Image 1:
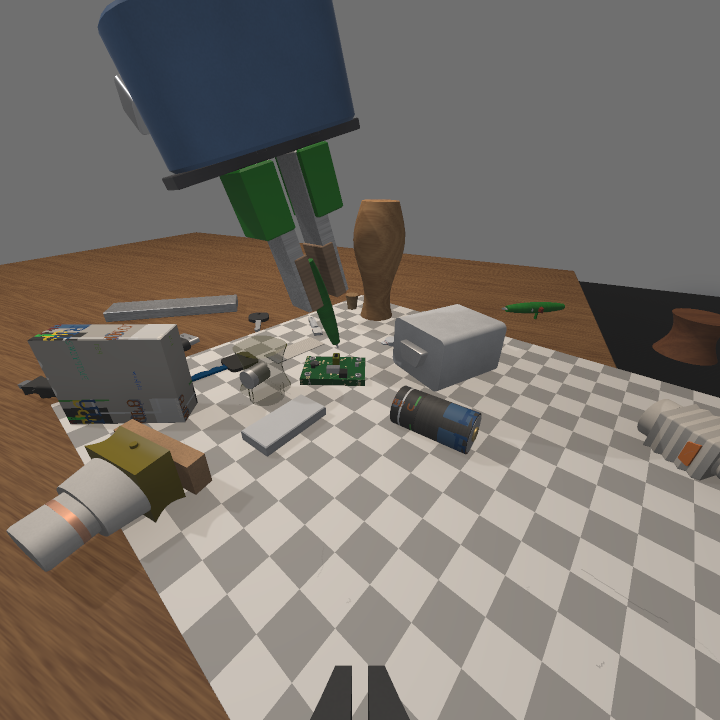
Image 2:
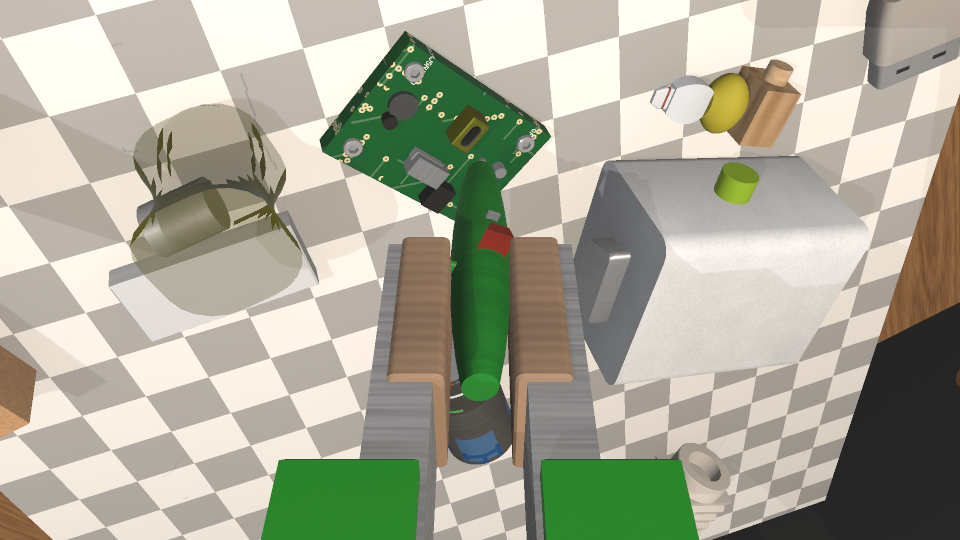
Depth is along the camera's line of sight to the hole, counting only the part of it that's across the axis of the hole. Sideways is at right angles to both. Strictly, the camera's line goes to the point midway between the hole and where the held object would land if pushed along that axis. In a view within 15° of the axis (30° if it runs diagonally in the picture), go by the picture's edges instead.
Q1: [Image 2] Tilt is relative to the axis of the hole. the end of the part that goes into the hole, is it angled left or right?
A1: right
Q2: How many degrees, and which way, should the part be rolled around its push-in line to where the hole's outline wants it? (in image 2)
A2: 20° clockwise.
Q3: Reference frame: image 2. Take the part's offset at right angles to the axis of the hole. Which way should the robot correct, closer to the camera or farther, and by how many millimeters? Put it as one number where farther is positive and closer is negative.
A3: -2.1 mm
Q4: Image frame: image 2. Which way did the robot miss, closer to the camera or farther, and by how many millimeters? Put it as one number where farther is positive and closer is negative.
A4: +2.1 mm
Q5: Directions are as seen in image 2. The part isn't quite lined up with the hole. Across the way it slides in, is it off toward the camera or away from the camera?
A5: away
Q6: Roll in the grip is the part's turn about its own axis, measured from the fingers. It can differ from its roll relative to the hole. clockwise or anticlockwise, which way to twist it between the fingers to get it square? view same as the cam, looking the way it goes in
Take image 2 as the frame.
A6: anticlockwise
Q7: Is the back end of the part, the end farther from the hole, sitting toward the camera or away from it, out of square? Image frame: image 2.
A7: Toward the camera
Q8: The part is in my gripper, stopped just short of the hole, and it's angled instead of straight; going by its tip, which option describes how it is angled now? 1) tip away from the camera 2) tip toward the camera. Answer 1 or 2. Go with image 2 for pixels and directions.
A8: 1
